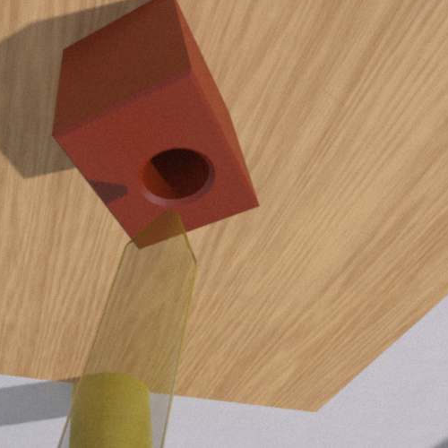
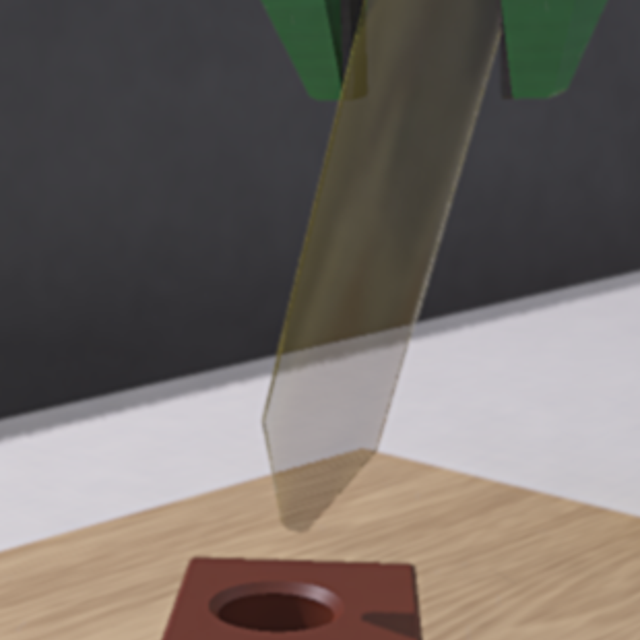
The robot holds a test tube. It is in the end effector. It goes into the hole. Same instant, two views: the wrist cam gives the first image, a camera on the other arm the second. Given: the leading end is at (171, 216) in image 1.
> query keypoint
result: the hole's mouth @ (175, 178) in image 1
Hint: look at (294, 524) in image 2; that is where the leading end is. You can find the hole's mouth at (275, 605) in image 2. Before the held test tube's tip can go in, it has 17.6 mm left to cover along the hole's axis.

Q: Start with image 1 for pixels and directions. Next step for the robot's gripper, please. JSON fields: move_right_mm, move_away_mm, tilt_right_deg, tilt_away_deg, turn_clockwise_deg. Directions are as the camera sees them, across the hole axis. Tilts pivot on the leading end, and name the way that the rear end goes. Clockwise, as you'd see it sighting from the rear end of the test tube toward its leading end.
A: {"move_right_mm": 3.5, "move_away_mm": -1.1, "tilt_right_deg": 15, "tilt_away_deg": 4, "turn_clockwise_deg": 0}
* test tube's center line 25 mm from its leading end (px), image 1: (156, 271)
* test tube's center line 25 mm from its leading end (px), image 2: (325, 412)
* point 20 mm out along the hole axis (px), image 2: (276, 512)
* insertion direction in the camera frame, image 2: [0.03, 0.94, 0.33]
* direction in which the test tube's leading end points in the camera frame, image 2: [-0.17, 0.86, 0.48]
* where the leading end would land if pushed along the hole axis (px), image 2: (293, 606)
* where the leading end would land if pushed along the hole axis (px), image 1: (166, 182)
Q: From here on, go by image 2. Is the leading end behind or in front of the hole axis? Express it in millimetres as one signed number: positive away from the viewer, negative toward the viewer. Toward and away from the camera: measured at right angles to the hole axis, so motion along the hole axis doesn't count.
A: -0.2
